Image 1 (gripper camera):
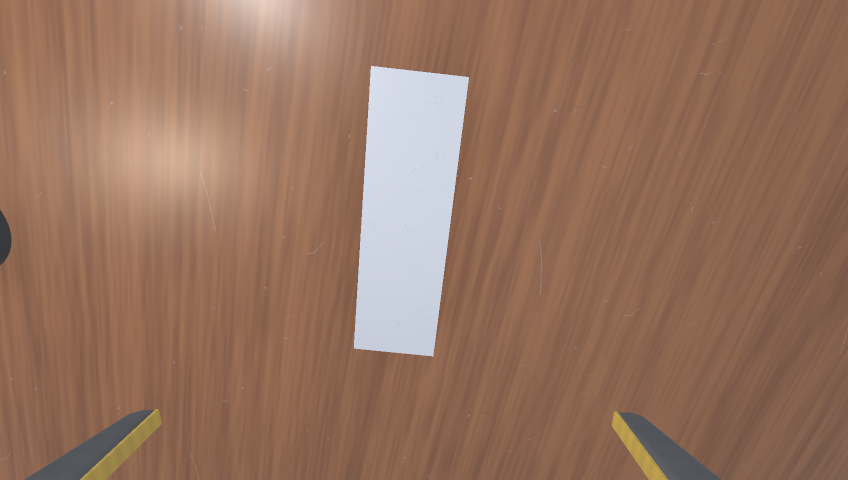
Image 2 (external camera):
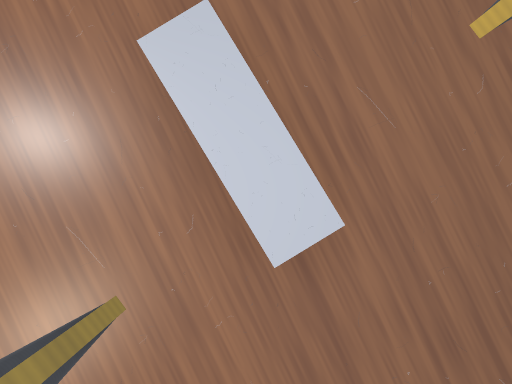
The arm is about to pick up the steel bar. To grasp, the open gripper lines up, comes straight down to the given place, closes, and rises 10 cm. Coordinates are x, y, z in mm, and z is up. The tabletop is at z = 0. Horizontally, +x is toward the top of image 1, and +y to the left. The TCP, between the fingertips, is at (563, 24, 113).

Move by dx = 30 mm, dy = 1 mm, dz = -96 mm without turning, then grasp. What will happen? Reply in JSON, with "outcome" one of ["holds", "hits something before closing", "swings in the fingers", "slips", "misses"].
{"outcome": "holds"}
